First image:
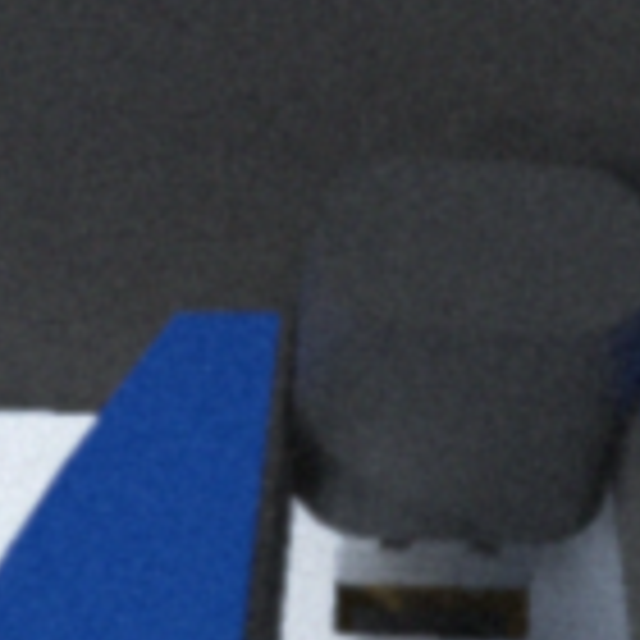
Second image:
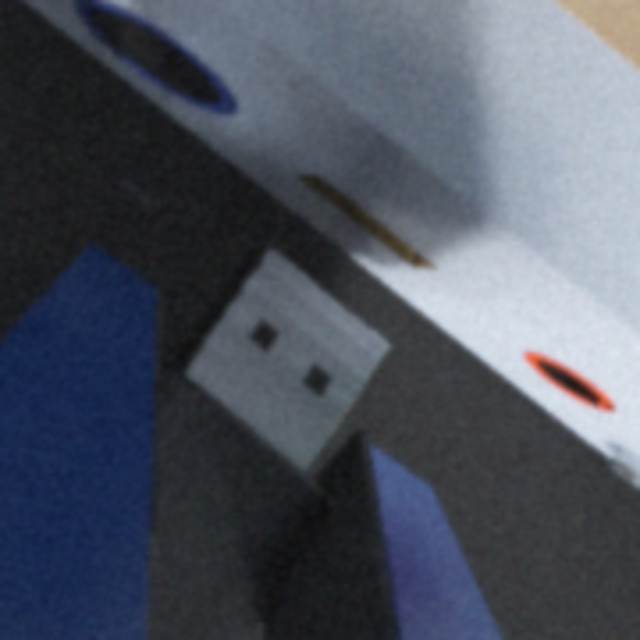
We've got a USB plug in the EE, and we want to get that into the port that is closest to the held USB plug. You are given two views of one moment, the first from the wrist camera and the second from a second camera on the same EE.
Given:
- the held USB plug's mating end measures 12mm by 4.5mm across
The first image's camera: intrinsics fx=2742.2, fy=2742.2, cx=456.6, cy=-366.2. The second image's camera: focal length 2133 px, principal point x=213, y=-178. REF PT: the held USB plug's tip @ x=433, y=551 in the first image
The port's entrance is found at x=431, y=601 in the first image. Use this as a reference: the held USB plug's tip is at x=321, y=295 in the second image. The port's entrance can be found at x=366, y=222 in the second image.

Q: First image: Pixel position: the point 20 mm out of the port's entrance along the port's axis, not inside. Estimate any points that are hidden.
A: x=441, y=439
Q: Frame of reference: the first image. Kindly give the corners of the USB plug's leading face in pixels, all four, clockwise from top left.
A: x=335, y=511, x=531, y=519, x=532, y=590, x=333, y=583
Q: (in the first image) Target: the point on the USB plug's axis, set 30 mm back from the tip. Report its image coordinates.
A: x=475, y=304
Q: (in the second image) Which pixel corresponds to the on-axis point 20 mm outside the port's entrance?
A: x=224, y=446
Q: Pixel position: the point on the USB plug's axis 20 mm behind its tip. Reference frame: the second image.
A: x=169, y=520
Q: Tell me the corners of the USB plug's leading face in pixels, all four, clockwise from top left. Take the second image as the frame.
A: x=251, y=247, x=273, y=244, x=391, y=345, x=367, y=344
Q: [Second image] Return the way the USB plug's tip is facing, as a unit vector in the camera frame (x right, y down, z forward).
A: [0.57, -0.73, 0.39]
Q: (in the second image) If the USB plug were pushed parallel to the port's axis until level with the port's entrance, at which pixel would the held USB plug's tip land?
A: x=367, y=222
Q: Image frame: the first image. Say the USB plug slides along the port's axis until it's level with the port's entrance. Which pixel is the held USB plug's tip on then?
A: x=430, y=602
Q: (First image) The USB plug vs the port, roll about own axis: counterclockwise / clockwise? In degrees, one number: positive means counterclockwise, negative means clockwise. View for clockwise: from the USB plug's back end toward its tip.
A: 1
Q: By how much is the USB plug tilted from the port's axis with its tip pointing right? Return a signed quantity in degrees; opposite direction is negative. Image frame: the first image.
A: -3
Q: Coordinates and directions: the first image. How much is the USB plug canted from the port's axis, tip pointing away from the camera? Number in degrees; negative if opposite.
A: 2
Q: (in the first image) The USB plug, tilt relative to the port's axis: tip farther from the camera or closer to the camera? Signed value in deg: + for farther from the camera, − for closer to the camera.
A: 2
